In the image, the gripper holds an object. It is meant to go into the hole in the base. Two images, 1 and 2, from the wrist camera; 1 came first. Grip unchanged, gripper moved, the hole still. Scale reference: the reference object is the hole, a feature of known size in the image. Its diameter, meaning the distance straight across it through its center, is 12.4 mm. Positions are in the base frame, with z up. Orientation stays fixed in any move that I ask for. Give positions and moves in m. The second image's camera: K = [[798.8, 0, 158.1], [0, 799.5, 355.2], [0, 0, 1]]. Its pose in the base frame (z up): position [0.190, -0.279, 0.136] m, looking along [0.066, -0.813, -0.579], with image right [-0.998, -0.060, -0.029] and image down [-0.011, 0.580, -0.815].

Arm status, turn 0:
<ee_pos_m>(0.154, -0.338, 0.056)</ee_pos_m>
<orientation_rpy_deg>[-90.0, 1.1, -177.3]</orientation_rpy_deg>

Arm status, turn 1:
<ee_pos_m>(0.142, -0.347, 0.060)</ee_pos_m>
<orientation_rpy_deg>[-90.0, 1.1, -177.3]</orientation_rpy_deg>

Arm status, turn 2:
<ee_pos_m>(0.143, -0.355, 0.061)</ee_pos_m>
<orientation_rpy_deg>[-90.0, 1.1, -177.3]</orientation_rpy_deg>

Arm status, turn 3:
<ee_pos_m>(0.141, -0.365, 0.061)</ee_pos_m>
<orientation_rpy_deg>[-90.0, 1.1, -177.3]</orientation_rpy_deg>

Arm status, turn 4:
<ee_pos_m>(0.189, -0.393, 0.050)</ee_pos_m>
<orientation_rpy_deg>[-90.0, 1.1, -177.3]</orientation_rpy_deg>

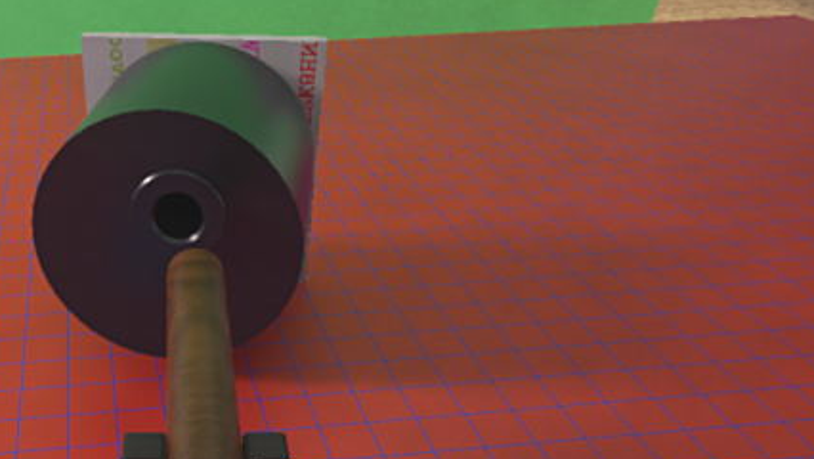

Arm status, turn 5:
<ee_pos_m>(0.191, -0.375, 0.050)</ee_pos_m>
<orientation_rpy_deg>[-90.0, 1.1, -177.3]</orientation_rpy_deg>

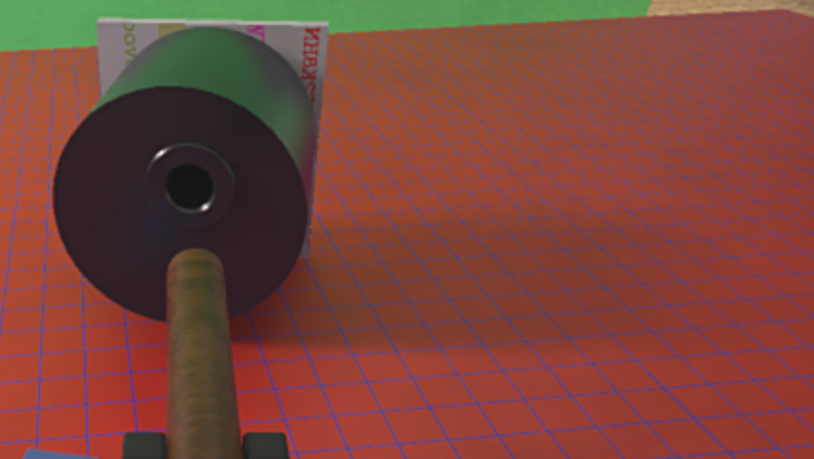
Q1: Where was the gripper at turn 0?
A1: (0.154, -0.338, 0.056)
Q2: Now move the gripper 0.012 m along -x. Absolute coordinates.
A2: (0.179, -0.375, 0.050)
